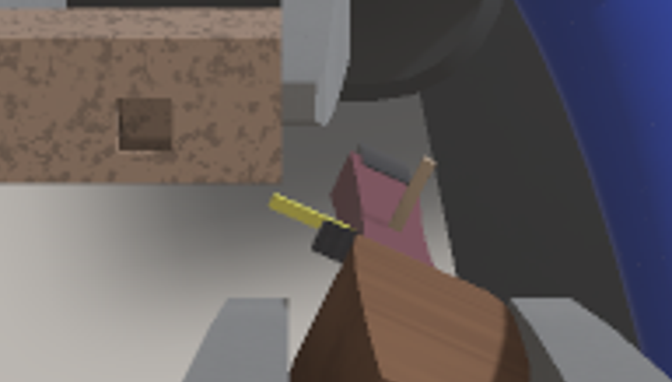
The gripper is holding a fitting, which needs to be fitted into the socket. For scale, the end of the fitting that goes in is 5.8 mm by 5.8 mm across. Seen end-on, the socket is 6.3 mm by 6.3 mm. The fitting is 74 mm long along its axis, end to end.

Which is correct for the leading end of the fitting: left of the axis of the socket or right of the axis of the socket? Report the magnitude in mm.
26.3 mm right

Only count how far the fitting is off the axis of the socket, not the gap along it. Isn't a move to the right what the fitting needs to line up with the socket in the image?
No

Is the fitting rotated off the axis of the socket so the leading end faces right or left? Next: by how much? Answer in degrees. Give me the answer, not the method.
0 degrees

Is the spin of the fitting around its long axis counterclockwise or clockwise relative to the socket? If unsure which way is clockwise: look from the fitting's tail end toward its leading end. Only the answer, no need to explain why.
Clockwise

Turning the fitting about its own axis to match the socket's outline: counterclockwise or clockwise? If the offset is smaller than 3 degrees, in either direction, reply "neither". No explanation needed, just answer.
Counterclockwise

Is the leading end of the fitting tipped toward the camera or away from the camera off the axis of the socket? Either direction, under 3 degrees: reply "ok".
ok

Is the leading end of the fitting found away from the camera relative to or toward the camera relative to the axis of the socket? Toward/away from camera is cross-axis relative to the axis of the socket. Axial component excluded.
Away

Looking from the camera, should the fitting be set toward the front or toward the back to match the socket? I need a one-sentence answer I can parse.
It should be set toward the front.

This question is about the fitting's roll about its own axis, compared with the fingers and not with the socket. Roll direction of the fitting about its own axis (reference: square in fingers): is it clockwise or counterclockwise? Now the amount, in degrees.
25 degrees clockwise

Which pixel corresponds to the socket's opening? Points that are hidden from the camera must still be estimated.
(144, 125)

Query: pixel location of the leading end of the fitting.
(372, 174)

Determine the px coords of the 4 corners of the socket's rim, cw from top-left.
(116, 99), (170, 99), (171, 151), (118, 151)

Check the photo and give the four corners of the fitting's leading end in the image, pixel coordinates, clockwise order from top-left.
(360, 140), (407, 162), (384, 207), (337, 186)

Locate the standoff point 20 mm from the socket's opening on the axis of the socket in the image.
(131, 173)

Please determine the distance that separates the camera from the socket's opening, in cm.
22.0 cm

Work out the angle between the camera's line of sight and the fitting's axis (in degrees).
17

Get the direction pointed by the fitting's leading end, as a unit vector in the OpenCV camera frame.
[-0.01, -0.35, 0.94]

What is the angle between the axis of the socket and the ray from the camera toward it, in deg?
15

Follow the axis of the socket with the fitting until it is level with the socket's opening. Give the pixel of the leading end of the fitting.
(368, 146)
